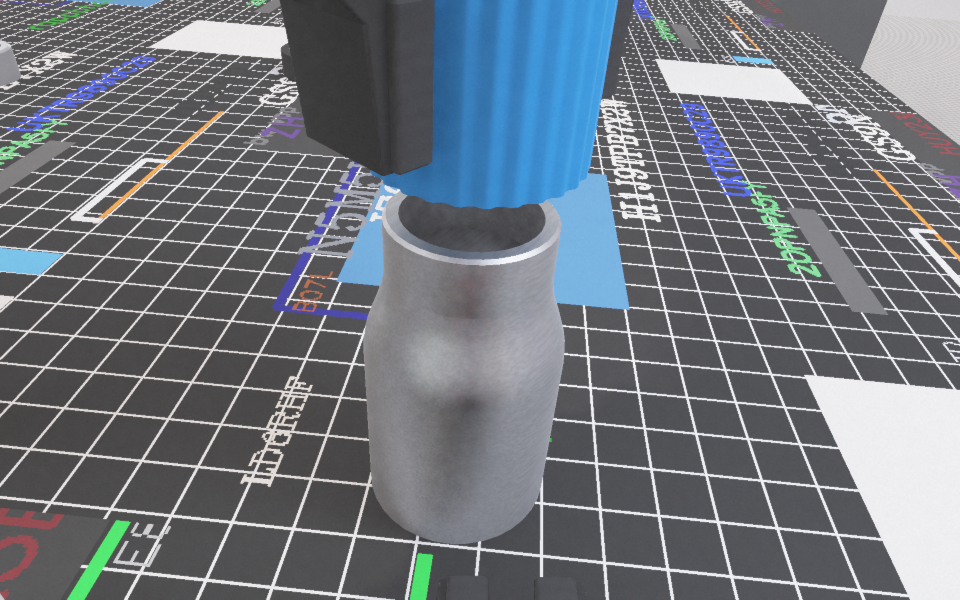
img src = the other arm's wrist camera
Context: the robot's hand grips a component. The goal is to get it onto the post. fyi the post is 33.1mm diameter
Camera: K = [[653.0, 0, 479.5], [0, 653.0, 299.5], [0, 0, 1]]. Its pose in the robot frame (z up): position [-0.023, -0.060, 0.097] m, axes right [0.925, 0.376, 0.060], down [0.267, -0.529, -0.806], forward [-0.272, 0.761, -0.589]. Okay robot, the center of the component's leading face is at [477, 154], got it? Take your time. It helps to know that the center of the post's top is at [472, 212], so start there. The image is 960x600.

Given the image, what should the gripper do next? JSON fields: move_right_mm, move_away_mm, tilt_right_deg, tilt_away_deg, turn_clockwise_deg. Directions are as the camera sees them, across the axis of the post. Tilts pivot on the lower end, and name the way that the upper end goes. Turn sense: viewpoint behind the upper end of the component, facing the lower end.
{"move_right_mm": -0.2, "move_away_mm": -0.1, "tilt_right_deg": 0, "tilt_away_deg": 0, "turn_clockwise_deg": 0}
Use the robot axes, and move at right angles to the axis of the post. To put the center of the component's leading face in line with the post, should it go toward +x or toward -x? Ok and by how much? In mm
-x, 0.2 mm
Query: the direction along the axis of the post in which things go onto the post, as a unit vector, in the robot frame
[0.00, 0.00, -1.00]
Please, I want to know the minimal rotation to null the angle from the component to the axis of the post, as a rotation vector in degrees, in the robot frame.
[0, 0, 0]
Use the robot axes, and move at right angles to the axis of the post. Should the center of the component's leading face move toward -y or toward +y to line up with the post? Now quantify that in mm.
-y, 0.2 mm
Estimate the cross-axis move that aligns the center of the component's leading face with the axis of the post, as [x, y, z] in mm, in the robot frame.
[-0.2, -0.2, 0.0]
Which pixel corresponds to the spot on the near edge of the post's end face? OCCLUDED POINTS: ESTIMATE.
[469, 259]
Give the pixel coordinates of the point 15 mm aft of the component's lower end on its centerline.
[481, 66]
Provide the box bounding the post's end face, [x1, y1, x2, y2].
[385, 175, 557, 259]
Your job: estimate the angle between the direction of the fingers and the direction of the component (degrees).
0°
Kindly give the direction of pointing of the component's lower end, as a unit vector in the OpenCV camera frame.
[-0.05, 0.80, 0.59]
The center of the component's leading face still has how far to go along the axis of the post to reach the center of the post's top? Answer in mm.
11.5 mm
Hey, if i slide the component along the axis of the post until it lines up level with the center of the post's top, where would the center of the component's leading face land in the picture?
[473, 212]
